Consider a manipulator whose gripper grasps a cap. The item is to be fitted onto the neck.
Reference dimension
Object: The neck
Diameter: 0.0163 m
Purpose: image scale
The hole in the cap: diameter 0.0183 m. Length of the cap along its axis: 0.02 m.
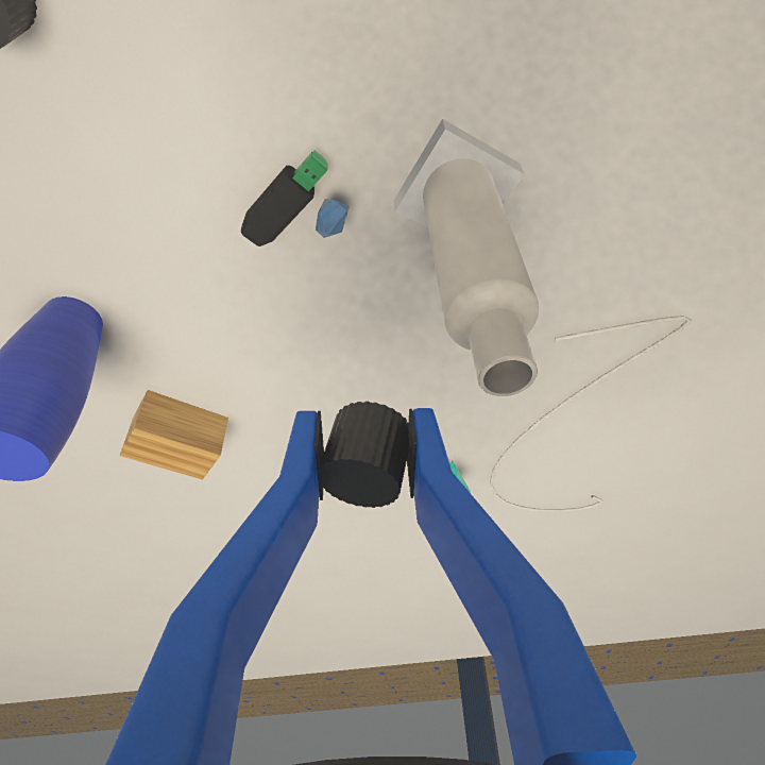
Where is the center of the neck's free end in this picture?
x=507, y=377
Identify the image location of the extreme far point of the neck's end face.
x=507, y=396
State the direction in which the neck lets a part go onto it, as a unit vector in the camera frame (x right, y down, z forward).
[-0.03, -0.73, 0.68]
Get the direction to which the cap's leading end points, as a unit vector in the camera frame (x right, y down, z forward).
[0.20, -0.72, 0.67]
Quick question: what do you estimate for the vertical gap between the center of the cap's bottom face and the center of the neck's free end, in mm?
2.8
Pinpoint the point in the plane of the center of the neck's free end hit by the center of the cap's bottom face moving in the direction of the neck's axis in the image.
x=373, y=420
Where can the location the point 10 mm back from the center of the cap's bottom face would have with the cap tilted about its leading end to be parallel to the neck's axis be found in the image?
x=374, y=455
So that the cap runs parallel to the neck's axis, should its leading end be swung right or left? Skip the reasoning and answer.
Left
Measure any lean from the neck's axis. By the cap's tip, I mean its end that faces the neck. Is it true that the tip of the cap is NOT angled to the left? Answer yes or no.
yes
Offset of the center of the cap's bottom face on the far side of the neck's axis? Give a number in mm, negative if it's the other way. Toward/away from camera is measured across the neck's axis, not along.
10.4
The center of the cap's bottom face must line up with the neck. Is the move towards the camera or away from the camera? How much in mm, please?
10.4 mm towards
